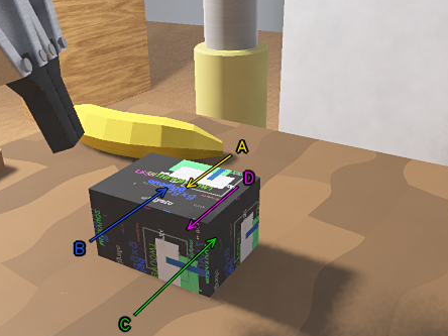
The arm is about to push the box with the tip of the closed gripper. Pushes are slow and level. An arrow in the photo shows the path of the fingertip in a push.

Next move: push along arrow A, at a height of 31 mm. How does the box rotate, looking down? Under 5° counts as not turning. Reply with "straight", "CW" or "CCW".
straight

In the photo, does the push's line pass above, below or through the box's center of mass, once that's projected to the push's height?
Through it

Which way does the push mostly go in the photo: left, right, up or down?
left

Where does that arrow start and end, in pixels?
From [230, 155] to [187, 186]
